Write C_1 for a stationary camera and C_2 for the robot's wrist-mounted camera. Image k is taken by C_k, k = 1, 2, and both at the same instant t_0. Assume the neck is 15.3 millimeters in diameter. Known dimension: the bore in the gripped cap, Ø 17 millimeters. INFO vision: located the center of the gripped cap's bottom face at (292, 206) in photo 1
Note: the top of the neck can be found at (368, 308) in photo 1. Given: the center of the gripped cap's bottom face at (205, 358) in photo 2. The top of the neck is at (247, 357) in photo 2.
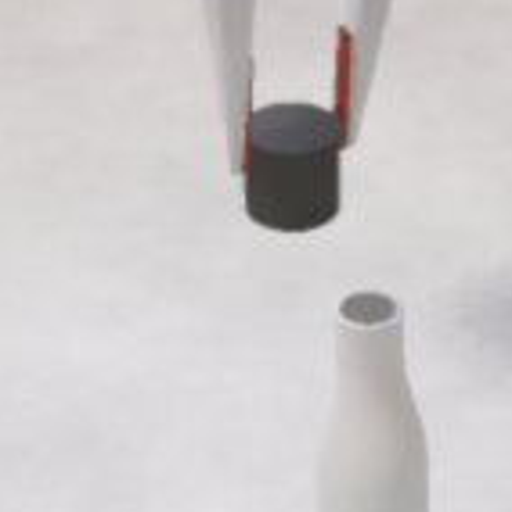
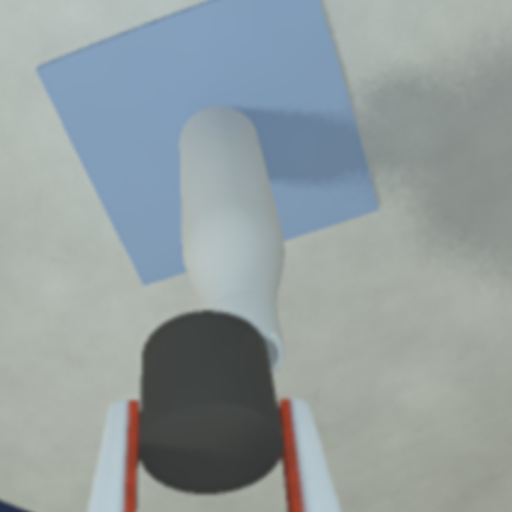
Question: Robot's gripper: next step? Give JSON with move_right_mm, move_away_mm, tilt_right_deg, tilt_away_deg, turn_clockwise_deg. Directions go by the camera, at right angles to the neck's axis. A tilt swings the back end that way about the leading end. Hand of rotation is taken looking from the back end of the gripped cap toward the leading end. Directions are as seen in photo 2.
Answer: {"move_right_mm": 7.7, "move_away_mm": 18.2, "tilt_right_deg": 0, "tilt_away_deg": -1, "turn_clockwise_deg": 0}
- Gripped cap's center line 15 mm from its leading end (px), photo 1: (291, 148)
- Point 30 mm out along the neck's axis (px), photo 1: (366, 191)
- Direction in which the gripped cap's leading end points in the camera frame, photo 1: [0.04, 0.91, 0.40]
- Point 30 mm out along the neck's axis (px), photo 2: (261, 473)
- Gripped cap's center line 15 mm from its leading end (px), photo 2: (209, 425)
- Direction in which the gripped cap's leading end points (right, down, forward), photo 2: [-0.01, -0.53, 0.85]
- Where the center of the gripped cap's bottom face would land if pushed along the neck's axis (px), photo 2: (201, 290)
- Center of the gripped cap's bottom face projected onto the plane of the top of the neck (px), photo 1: (295, 278)
